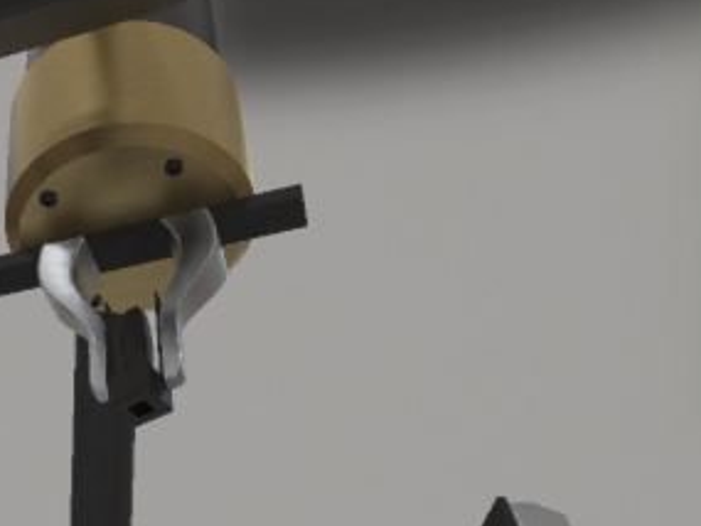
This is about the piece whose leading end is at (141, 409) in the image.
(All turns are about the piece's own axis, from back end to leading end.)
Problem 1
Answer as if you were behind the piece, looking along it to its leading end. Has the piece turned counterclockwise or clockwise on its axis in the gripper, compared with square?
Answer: clockwise

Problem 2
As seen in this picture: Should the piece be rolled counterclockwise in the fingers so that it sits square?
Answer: no

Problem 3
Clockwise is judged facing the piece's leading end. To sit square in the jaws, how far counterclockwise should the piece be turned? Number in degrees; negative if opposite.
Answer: -19

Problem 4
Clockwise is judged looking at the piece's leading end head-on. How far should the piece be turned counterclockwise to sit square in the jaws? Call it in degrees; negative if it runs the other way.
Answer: -19
